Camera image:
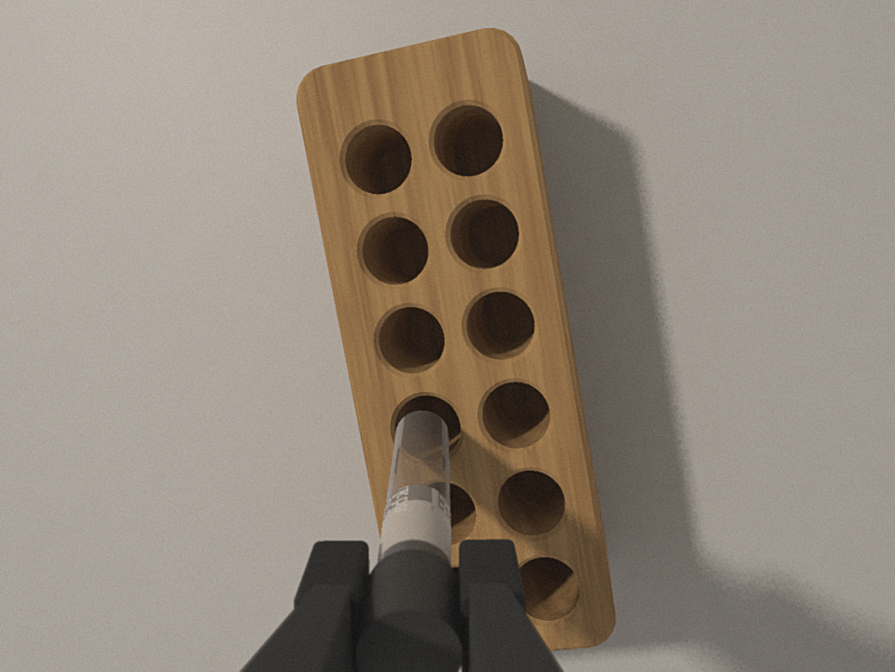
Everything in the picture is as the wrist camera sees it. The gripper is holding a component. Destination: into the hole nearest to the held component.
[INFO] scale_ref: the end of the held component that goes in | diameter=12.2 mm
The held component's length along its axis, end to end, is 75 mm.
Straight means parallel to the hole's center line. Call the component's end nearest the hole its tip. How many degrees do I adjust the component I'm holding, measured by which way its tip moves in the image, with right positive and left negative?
9°

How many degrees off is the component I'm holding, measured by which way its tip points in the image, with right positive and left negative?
-9°

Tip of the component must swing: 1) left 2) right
2

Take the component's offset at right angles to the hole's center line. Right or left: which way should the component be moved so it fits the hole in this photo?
right

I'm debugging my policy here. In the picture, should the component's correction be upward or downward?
Upward

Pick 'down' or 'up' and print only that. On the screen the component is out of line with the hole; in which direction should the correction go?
up

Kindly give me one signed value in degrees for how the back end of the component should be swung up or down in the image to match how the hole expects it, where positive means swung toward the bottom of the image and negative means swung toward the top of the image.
-10°

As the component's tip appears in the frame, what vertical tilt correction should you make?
Tip tilted down
